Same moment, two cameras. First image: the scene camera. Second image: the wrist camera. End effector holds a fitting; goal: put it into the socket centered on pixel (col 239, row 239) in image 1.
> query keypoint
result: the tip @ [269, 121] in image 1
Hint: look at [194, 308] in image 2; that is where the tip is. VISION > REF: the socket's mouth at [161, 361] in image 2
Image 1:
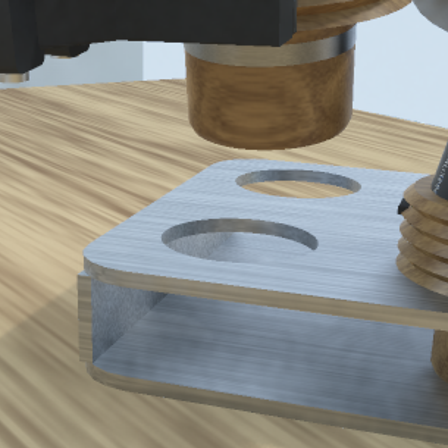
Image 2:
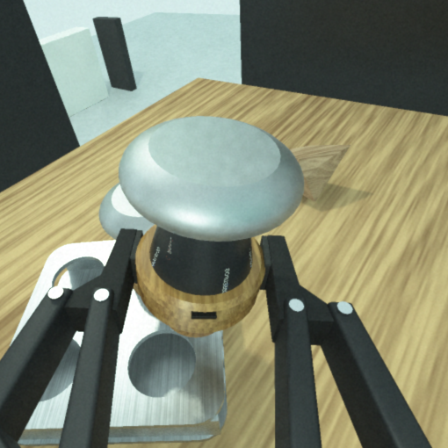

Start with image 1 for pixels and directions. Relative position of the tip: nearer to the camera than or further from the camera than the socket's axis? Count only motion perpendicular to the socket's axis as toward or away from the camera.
nearer
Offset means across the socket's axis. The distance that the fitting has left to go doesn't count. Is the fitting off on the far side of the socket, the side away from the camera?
No
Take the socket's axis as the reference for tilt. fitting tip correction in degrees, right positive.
-3.5
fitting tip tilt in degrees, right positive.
3.5
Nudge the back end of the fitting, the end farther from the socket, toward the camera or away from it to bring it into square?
Away from it
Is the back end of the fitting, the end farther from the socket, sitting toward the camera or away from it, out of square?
Toward the camera
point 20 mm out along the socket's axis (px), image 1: [243, 145]
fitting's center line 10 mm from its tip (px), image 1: [269, 67]
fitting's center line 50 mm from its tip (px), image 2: [204, 228]
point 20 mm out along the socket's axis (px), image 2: [153, 340]
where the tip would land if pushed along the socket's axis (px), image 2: [201, 340]
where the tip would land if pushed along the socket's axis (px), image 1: [261, 270]
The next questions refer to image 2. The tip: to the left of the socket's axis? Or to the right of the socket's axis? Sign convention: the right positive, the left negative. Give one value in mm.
21.6
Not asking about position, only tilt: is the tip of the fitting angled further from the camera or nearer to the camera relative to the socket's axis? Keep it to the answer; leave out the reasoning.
further
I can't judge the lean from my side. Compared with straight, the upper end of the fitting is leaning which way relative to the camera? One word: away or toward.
toward
